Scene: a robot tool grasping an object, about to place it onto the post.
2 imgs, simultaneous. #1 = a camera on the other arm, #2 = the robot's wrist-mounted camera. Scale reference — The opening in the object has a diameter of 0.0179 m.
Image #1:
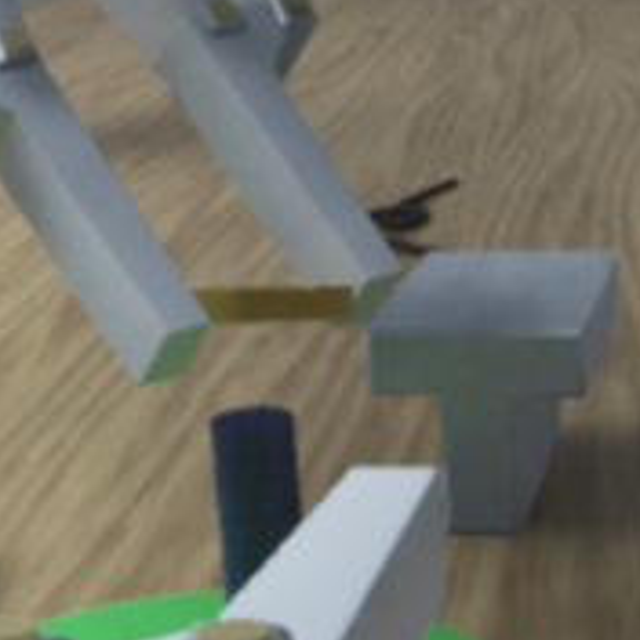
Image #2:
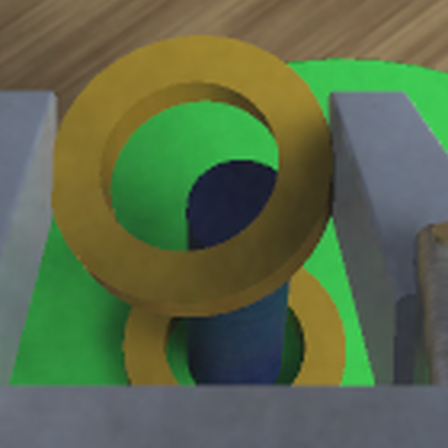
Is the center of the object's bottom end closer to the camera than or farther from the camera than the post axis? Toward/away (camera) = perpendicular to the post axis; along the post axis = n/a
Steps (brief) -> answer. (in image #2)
Image #2: leading end at [197, 182], post at [242, 207]
Image #1: leading end at [254, 320], post at [251, 418]
Let g be the gap along the axis, d the offset away from image #2's camera, and s the offset to the right in image #2
s ≈ -4.8 mm
In image #2 it looks 2.3 mm out along the axis: 0.49 g + 0.87 d + 0.02 s = 2.3
In image #1 it looks 13.8 mm out along the axis: 0.95 g - 0.24 d - 0.17 s = 13.8
Solving: g = 12.6 mm, d = -4.3 mm
Answer: closer
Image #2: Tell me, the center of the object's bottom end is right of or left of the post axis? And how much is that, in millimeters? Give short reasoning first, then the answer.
Leading end at [197, 182], post at [242, 207]
Gap along the axis ≈ 12.5 mm
Pushed straight on, it lands at [196, 241]
Its miss has a component of 44.3 px left
Scale that way ≈ 9.26 px/mm
Offset = 44.3 / 9.26 = 4.8 mm
Answer: 4.8 mm left
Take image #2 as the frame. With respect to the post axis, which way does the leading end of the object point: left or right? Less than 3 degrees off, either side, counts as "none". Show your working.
Leading end at [197, 182]
10 mm back along its center line: [178, 144]
If it were straight, that would be at [197, 129]
The difference has a component of 18.5 px left
At about 10.49 px/mm, that's 18.5 / 10.49 = 1.8 mm
Its tail end leans asin(1.8 / 10) = 10° that way, so its leading end points right
Answer: right
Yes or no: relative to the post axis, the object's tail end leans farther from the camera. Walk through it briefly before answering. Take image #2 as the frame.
Leading end at [197, 182]
10 mm back along its center line: [178, 144]
If it were straight, that would be at [197, 129]
The difference has a component of 13.7 px closer to the camera
At about 8.93 px/mm, that's 13.7 / 8.93 = 1.5 mm
Its tail end leans asin(1.5 / 10) = 9° that way, so its leading end points farther from the camera
Answer: no
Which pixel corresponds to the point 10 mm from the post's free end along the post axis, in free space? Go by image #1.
[246, 350]
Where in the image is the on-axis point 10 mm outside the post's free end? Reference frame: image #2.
[244, 160]
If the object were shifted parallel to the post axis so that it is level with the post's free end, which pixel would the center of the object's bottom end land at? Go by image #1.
[260, 405]
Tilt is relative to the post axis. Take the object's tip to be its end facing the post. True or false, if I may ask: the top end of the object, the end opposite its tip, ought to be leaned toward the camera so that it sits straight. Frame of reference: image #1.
True
